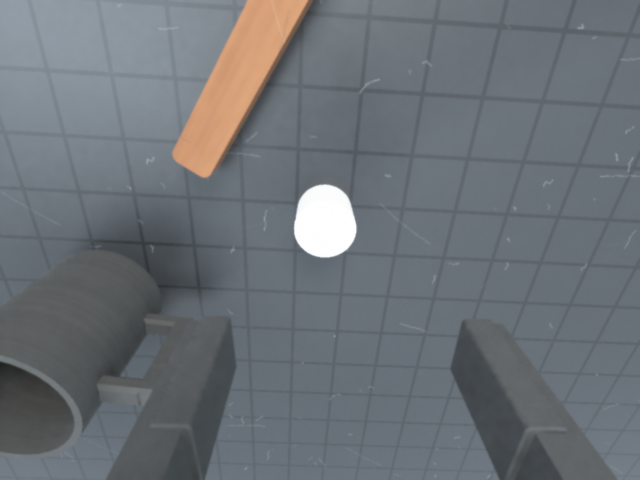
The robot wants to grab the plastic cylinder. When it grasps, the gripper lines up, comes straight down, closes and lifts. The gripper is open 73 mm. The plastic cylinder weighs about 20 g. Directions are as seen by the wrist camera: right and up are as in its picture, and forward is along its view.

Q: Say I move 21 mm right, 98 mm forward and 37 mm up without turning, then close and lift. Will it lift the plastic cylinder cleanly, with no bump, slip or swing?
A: No

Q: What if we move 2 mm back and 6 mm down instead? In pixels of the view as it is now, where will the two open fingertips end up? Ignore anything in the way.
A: [232, 364] and [457, 366]

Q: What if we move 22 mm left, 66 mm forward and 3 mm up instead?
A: [222, 298] and [362, 300]

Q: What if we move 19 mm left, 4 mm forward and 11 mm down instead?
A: [180, 373] and [395, 375]

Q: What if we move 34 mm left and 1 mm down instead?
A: [130, 345] and [352, 348]

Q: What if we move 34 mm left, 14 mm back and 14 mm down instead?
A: [103, 407] and [356, 409]

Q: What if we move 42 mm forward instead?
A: [257, 314] and [418, 316]

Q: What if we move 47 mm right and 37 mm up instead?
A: [377, 228] and [598, 232]

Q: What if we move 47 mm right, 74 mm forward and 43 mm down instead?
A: [355, 381] and [488, 382]
